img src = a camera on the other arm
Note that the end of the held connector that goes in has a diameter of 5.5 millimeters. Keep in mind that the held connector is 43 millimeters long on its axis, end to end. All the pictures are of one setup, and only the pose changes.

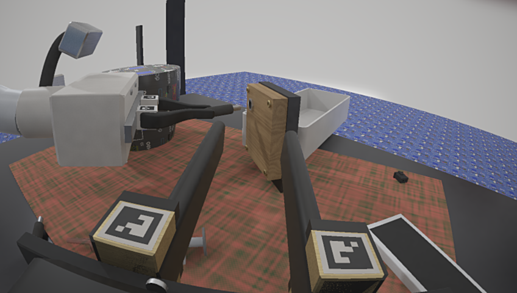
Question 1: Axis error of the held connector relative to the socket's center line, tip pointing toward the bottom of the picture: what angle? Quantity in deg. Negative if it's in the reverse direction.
-4
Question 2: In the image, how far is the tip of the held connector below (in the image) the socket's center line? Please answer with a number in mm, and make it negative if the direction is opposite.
2.5
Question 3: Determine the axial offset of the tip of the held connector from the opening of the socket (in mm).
9.6

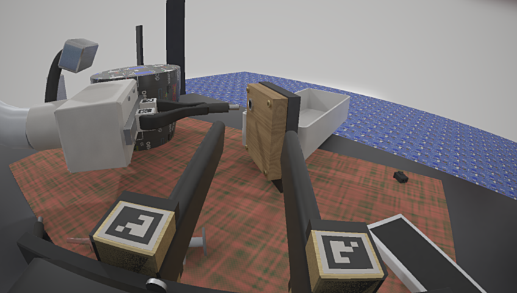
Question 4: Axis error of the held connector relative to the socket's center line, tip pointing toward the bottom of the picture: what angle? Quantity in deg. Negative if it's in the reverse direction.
2
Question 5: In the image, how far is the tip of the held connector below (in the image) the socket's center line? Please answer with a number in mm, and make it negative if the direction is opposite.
2.3
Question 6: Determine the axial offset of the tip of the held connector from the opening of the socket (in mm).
10.9

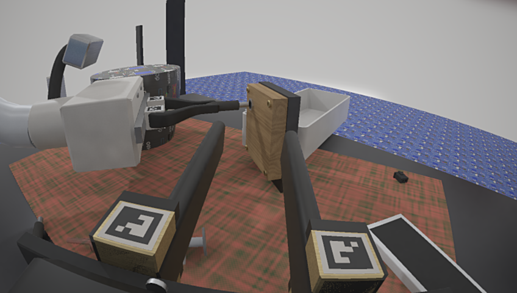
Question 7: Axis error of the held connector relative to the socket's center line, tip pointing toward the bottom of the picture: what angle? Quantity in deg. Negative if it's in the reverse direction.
0
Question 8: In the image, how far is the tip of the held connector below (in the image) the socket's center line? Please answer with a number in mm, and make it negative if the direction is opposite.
0.0
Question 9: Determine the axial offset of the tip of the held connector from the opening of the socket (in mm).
1.4
